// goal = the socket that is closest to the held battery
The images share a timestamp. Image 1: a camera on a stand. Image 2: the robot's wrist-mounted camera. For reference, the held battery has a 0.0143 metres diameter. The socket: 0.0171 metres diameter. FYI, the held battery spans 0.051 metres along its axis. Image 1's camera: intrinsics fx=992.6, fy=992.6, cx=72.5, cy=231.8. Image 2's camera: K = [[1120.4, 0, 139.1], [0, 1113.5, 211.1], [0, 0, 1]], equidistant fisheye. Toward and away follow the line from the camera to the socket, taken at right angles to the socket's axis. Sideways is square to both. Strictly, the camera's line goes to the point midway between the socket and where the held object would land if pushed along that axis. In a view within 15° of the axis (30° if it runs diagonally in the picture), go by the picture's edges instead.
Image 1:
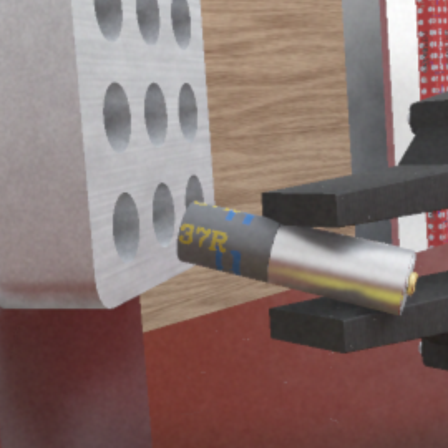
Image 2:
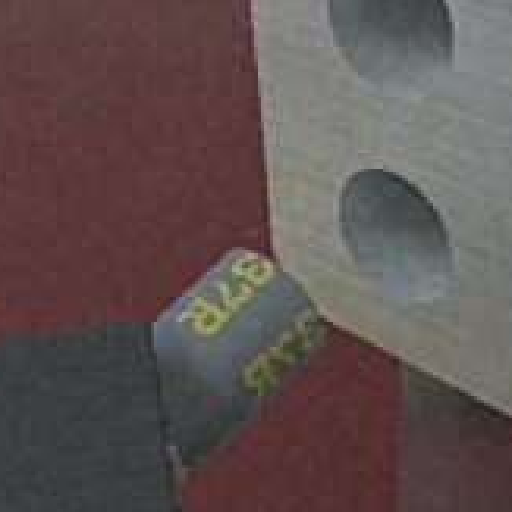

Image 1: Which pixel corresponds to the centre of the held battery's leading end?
[186, 231]
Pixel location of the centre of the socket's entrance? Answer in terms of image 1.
[126, 227]
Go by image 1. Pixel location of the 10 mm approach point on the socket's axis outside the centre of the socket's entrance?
[165, 226]
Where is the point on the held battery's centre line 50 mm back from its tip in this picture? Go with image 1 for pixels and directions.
[408, 283]
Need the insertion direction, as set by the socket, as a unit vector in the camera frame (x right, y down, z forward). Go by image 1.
[-0.90, 0.03, 0.43]
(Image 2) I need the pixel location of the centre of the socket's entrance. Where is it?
[393, 236]
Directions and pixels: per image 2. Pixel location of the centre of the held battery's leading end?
[277, 297]
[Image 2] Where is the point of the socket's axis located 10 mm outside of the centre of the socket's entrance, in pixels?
[334, 275]
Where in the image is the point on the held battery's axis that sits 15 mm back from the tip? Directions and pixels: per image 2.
[181, 390]
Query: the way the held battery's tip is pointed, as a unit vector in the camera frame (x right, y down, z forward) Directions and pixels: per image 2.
[0.70, -0.62, 0.35]
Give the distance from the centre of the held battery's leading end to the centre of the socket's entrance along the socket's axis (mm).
16.1 mm
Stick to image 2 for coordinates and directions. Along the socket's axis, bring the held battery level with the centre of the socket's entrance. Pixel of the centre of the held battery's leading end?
[374, 235]
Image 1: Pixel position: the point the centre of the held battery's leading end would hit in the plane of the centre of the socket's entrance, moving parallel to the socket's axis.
[122, 233]
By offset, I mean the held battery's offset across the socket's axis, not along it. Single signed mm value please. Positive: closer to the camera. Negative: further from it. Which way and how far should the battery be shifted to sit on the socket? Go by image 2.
2.8
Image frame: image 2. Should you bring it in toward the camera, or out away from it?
In toward the camera
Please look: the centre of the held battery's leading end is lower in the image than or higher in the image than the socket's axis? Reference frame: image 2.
Higher
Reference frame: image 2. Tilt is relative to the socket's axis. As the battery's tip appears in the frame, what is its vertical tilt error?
Tip tilted up
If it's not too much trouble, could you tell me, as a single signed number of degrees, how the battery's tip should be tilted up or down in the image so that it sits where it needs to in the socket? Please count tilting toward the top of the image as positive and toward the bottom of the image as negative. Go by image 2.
-11°
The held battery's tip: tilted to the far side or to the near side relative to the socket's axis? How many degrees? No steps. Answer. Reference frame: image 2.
Near side, 10°
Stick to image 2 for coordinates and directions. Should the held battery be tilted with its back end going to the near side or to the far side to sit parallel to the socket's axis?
Near side
